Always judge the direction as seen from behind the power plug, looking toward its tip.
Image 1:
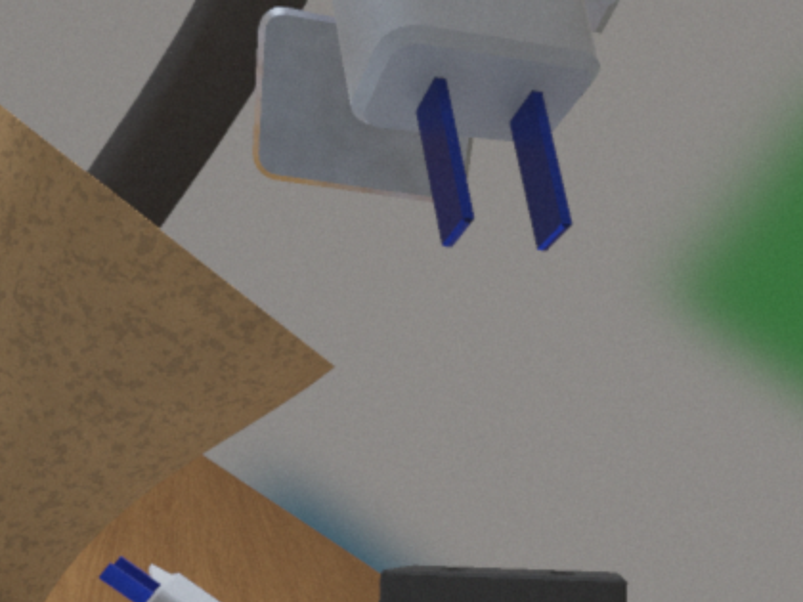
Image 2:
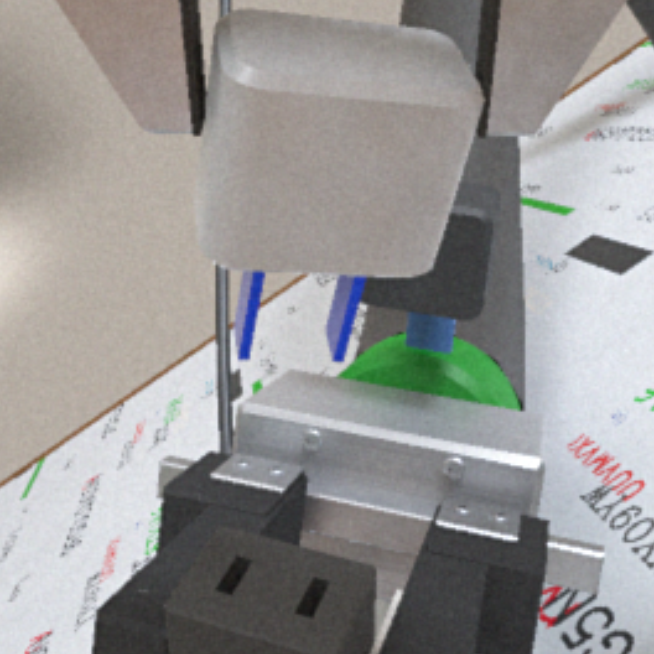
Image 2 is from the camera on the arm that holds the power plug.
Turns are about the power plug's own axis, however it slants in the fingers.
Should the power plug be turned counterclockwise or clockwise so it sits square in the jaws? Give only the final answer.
clockwise

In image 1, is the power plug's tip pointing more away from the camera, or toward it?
toward
